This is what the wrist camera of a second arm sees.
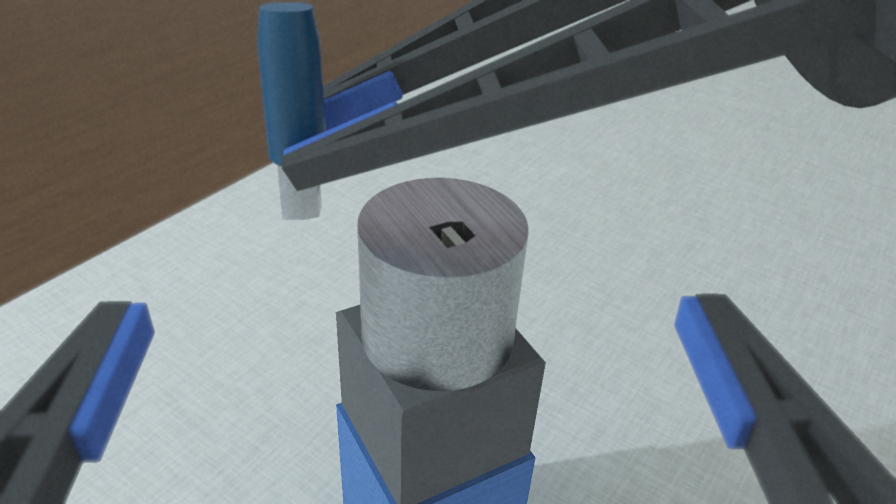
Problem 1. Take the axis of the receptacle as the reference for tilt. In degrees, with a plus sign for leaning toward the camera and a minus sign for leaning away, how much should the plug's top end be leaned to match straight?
+9°
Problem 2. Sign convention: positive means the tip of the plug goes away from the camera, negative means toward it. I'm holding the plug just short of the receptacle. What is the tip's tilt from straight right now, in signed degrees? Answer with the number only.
-9
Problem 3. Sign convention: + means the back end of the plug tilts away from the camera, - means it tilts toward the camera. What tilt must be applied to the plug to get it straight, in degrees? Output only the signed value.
-9
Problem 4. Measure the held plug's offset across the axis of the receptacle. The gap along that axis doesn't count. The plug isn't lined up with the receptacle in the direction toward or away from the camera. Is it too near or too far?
Too far
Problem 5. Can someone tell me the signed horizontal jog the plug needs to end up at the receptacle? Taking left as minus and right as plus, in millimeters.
+31.3 mm
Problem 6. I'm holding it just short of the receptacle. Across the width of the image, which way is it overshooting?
To the left.
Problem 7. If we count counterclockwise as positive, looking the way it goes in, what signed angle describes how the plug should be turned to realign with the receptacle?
25°
